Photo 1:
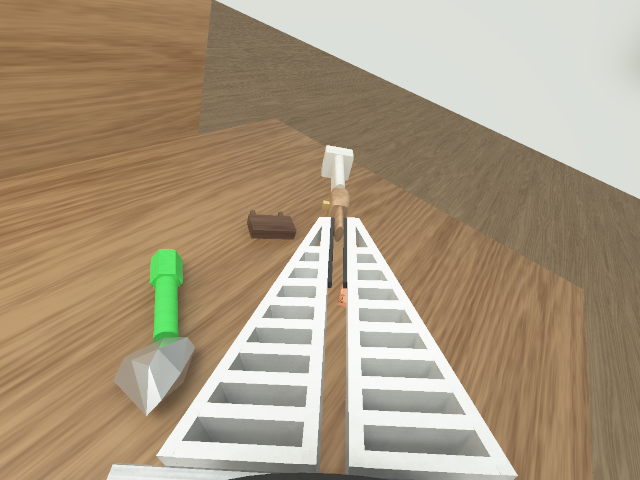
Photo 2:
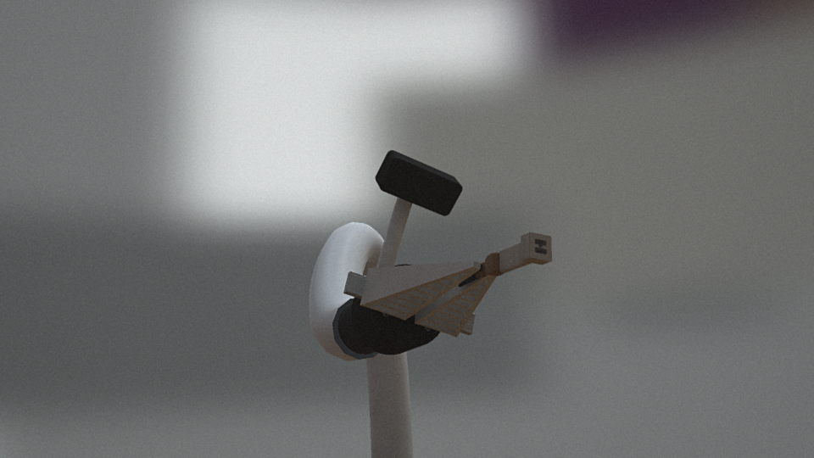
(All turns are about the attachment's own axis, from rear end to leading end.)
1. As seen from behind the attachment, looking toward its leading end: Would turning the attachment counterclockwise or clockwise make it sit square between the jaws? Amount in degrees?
Counterclockwise, 11°

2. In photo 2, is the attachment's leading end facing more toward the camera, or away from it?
Toward
